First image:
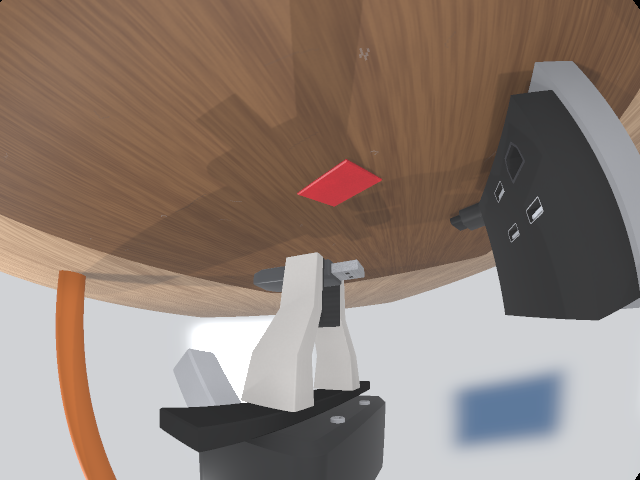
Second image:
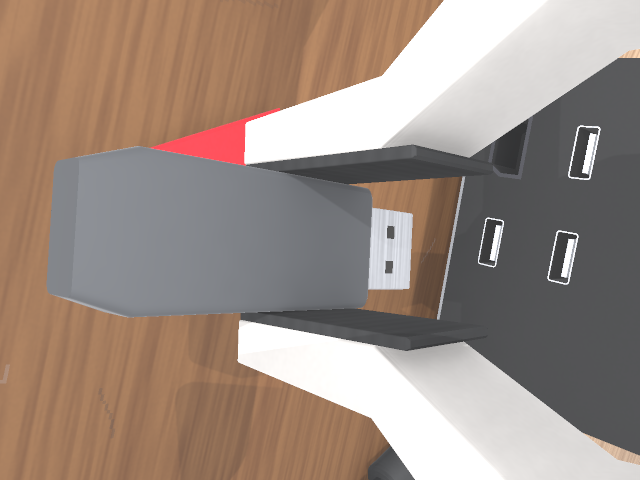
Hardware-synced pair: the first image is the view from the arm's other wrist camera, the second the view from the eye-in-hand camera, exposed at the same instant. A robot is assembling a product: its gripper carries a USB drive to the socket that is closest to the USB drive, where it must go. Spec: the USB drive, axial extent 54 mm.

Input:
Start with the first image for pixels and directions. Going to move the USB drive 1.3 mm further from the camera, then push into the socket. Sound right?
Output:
Not yet. Tilt the USB drive's rear end 3° toward the bottom of the picture, pivoting on its tip. Roll it 10° clockwise, as seen from its rear end. Then make that move, and push it straight in.
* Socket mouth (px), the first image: (513, 233)
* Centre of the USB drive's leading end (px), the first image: (361, 268)
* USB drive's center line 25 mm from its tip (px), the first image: (310, 276)
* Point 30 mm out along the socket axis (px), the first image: (451, 249)
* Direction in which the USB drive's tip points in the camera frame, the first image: [0.91, -0.18, -0.37]
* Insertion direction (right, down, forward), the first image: [0.90, -0.23, -0.38]
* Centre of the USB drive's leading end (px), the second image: (400, 250)
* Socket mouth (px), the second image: (562, 257)
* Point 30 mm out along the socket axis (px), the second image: (509, 257)
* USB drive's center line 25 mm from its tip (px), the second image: (285, 242)
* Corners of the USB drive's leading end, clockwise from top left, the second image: (391, 213), (413, 213), (410, 289), (387, 287)
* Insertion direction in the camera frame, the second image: [0.68, 0.02, 0.74]
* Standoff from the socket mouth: 70.5 mm
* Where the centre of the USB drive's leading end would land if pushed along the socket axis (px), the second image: (563, 252)
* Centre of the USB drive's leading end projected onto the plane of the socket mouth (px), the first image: (514, 232)
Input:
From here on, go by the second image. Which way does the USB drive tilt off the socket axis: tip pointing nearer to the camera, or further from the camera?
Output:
Nearer
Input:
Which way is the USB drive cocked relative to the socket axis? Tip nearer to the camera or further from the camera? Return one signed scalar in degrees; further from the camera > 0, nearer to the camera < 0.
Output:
-2
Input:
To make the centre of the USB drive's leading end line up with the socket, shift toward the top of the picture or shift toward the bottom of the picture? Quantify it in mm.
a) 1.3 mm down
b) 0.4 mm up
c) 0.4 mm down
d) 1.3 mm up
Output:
a
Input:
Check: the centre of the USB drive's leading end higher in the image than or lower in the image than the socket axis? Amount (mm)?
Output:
1.3 mm higher
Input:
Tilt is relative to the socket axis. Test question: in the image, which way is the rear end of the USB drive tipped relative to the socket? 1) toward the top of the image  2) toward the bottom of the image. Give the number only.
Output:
1
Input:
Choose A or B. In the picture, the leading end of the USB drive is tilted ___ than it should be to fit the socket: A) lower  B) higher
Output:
A
